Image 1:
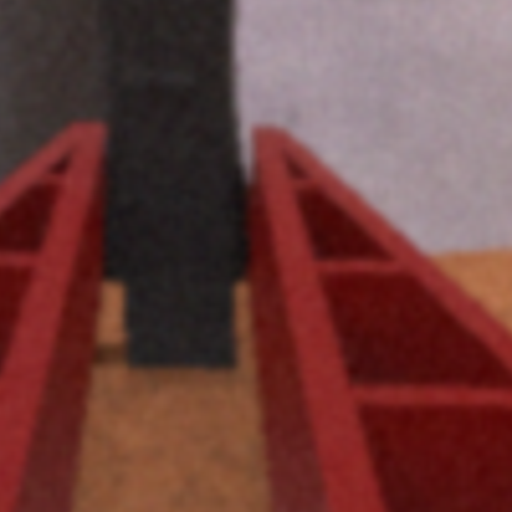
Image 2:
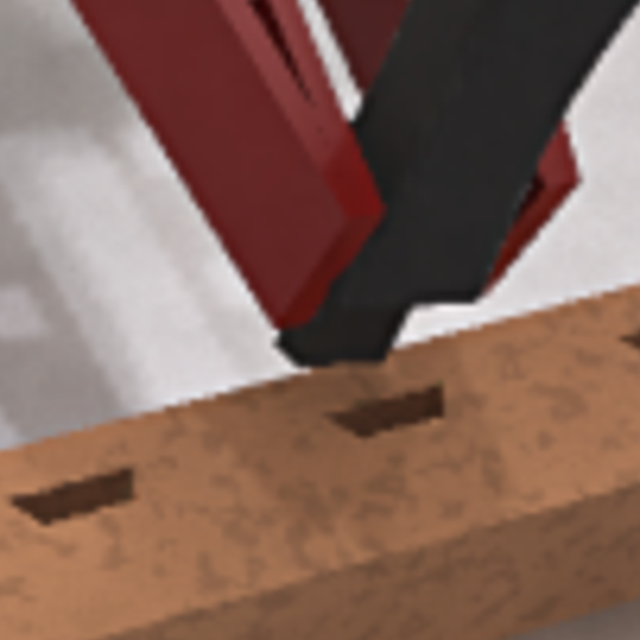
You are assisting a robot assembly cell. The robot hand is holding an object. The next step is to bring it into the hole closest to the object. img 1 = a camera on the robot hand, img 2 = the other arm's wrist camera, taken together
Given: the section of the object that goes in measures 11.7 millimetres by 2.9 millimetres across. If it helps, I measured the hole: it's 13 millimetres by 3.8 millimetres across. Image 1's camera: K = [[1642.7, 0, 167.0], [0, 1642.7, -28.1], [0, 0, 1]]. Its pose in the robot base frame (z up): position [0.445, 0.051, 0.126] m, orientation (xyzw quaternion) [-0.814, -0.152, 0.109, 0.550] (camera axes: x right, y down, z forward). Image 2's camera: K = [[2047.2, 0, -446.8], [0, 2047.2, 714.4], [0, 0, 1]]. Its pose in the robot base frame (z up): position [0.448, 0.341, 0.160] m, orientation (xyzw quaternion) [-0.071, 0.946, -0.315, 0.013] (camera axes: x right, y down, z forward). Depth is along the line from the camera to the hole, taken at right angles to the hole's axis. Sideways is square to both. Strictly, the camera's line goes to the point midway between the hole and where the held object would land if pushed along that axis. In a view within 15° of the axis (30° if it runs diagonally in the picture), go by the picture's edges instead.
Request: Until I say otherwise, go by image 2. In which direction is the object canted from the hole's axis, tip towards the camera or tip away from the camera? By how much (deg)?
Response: away, 1°

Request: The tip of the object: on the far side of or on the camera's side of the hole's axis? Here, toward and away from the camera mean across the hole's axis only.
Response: far side

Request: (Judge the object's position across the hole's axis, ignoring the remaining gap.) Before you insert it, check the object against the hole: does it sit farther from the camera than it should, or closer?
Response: Farther

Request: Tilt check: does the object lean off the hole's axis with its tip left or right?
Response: left

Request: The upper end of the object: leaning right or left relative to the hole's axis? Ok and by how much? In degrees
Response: right, 3°

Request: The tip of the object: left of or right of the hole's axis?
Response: left

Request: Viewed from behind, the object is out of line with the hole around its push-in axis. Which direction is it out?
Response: Clockwise

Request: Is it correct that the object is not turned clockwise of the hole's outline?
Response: No
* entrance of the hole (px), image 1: (143, 351)
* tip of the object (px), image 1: (183, 361)
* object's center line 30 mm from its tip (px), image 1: (172, 98)
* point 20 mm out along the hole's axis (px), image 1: (140, 189)
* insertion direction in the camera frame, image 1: [0.01, 0.93, 0.37]
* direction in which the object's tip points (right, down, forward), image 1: [0.04, 0.94, 0.33]
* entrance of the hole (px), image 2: (393, 412)
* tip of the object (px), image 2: (334, 355)
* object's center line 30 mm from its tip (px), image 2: (465, 100)
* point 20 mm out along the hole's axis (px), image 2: (472, 249)
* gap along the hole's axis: 3 mm
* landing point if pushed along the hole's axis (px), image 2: (324, 376)
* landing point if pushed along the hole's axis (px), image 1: (183, 383)
